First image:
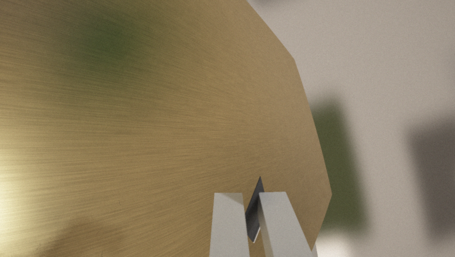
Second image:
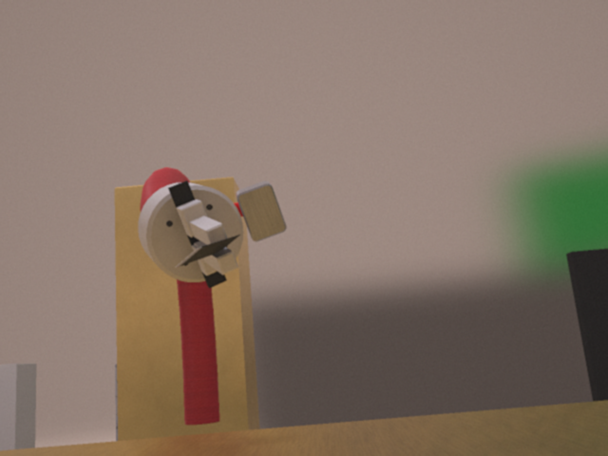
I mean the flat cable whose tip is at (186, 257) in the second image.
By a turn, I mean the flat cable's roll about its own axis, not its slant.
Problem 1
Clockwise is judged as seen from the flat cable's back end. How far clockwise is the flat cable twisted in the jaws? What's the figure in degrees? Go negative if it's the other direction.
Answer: 23.5

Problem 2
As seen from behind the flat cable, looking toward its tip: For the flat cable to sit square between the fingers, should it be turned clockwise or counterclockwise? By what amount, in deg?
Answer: counterclockwise, 23.5°

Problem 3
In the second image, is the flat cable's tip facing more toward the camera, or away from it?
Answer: toward

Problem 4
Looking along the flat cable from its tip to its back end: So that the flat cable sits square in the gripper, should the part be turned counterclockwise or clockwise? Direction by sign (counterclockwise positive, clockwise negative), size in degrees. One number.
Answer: -23.5

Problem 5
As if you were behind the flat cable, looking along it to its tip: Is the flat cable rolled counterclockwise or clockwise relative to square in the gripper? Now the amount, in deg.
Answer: clockwise, 23.5°
